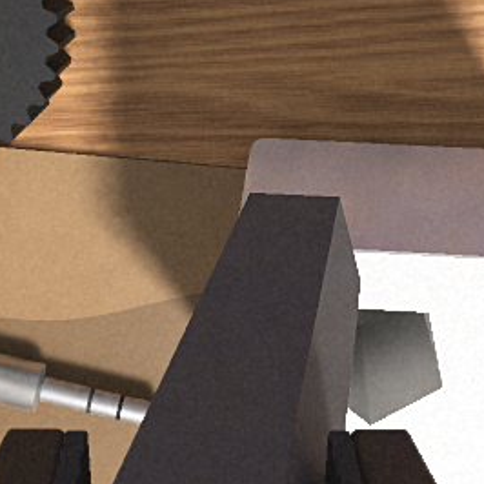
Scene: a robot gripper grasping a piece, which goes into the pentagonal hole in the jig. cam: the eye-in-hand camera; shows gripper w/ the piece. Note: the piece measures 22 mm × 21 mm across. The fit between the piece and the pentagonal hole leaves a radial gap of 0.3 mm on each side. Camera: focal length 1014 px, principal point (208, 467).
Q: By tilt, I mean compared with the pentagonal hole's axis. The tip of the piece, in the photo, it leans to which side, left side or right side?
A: right
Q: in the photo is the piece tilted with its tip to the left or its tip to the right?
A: right
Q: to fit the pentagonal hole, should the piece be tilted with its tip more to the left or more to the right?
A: left
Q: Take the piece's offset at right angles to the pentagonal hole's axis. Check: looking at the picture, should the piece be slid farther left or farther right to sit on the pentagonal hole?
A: Farther right
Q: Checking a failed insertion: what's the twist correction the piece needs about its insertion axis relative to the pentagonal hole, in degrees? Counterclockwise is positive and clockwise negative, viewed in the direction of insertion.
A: -2°
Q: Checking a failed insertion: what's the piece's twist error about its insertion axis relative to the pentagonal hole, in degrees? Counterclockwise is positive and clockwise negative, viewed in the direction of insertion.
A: 2°
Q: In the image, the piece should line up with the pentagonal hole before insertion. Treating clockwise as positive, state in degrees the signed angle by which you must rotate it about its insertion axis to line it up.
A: +2°
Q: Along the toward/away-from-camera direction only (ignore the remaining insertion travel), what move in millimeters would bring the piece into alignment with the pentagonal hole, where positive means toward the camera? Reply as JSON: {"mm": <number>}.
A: {"mm": -21}
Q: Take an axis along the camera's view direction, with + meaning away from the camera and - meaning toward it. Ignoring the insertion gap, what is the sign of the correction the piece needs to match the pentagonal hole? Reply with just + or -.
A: +
